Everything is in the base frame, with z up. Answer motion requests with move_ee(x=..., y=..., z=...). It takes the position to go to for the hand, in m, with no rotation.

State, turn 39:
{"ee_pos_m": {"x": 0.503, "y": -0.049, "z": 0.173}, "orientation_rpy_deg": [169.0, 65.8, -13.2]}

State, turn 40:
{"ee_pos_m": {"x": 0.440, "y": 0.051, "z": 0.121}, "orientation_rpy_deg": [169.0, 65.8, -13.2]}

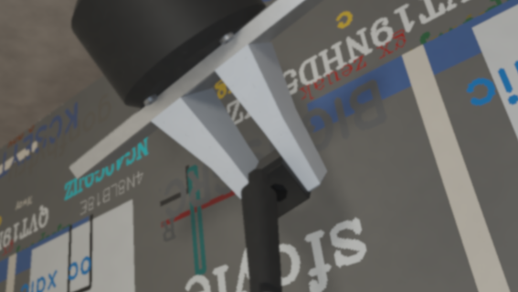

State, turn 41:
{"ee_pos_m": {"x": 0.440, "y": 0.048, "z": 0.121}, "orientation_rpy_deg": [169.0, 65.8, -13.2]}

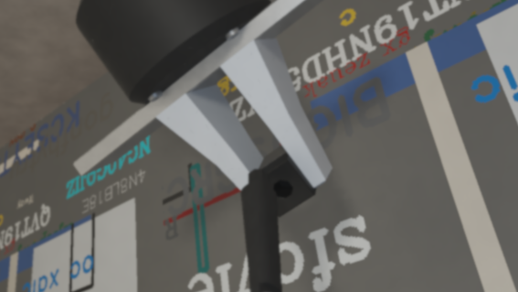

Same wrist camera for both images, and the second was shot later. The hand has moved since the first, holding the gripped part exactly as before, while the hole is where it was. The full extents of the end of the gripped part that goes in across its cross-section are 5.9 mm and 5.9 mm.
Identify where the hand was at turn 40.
{"x": 0.440, "y": 0.051, "z": 0.121}

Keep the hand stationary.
move_ee(x=0.440, y=0.048, z=0.121)
